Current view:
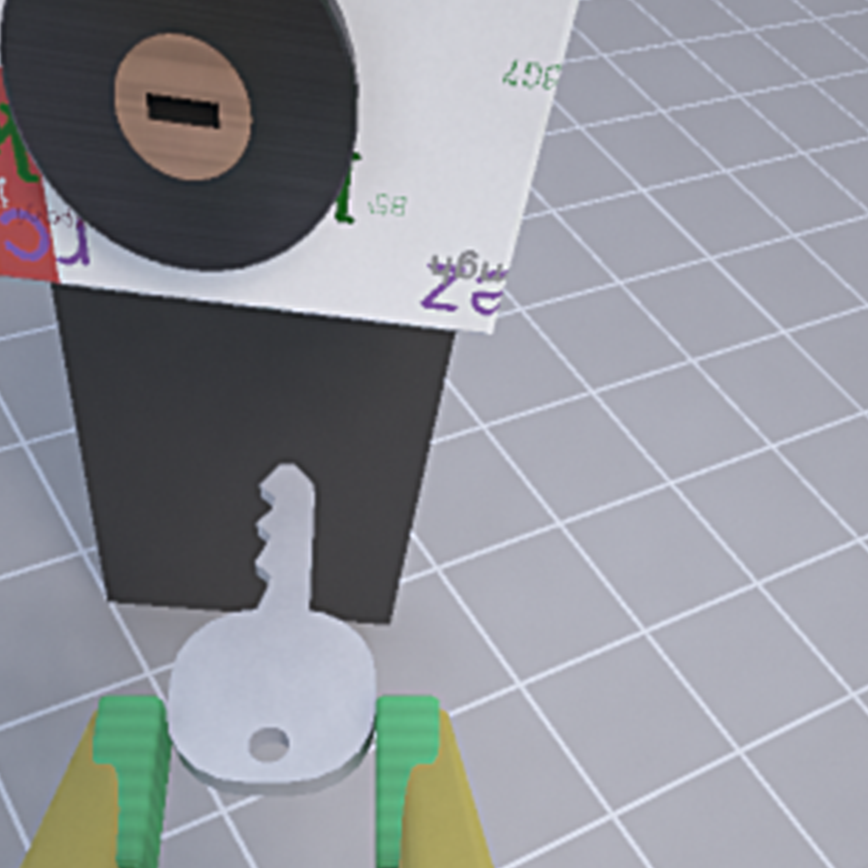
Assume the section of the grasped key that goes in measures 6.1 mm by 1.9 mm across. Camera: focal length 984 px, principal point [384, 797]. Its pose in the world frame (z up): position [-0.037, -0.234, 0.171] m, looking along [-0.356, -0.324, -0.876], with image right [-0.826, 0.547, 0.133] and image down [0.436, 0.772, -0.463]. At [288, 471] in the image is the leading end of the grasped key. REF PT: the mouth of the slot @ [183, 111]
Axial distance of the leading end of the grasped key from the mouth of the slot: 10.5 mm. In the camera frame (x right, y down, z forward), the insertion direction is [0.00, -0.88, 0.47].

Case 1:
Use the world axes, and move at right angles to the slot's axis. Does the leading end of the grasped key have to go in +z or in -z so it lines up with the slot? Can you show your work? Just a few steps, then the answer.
Move right ≈ -13.9 mm, along [-0.83, 0.55, -0.08]
Move away from the camera ≈ -30.4 mm, along [0.07, -0.05, -1.00]
z: -13.9 × -0.08 + -30.4 × -1.0 = 31.5 mm
So: +z
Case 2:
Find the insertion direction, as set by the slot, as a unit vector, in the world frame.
[-0.55, -0.83, 0.00]
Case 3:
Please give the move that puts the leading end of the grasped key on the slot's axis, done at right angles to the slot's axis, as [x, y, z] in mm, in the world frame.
[9.5, -6.3, 31.5]
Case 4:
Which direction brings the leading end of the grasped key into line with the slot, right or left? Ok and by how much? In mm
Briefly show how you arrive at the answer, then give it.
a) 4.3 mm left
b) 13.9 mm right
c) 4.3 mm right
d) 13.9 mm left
Leading end at [288, 471], slot at [183, 111]
Gap along the axis ≈ 10.5 mm
Pushed straight in, it lands at [292, 407]
Its miss has a component of 135.7 px right
Scale that way ≈ 9.76 px/mm
Offset = 135.7 / 9.76 = 13.9 mm
So: d
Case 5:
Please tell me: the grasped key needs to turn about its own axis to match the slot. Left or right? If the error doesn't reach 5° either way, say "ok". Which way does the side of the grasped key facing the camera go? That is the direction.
right
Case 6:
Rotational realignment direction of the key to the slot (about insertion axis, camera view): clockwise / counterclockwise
clockwise
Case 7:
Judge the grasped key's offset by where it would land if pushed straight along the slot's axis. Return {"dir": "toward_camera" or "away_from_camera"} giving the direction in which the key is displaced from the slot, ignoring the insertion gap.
{"dir": "away_from_camera"}
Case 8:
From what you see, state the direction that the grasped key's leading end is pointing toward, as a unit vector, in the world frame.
[-0.55, -0.83, 0.00]
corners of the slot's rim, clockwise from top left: [145, 92], [219, 102], [219, 129], [147, 119]
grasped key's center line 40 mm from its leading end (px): [268, 776]
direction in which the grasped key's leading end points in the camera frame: [0.00, -0.88, 0.47]
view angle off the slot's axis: 29°
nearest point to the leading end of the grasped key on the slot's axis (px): [171, 179]
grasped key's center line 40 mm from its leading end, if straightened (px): [269, 777]
